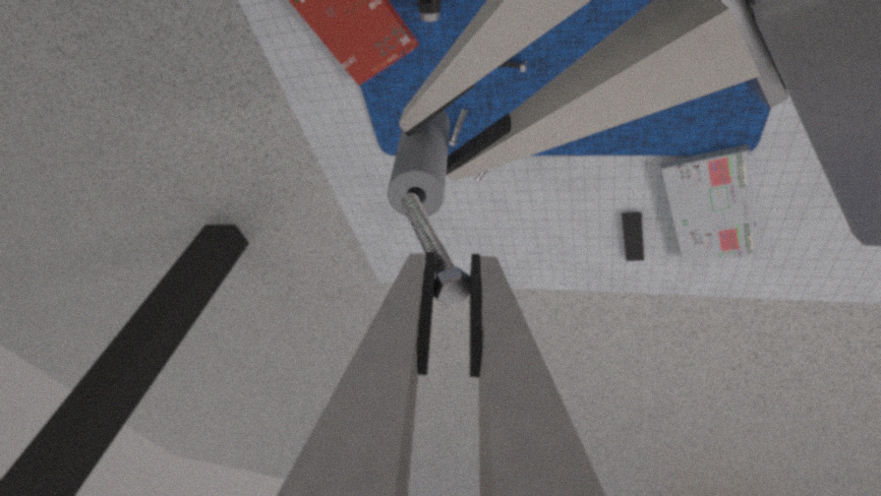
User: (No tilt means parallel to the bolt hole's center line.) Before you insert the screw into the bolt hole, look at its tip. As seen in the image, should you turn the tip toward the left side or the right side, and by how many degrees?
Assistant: The right side, 20 degrees
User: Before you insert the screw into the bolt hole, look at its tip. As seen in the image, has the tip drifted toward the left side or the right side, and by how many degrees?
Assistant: The left side, 20 degrees
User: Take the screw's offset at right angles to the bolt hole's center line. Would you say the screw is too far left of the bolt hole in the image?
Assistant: Yes
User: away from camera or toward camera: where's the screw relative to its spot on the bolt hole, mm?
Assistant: toward camera, 3.7 mm
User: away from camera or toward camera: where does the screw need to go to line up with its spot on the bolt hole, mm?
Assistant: away from camera, 3.7 mm
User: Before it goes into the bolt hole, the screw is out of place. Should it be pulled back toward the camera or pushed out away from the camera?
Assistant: Pushed out
